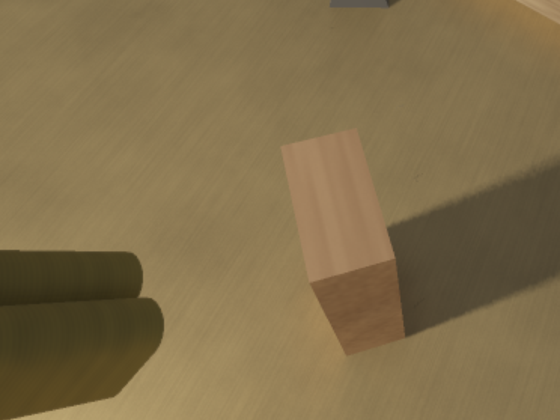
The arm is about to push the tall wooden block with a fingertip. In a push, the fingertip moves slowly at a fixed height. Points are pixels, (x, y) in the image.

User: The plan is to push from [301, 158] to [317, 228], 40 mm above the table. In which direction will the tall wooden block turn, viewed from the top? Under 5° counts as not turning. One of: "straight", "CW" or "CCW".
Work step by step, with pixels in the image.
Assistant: In the image, it goes mostly down.
The center of mass is at [350, 254].
The push's line passes left of the center of mass.
Pushing down, left of the center of mass, turns it counterclockwise.
Answer: CCW
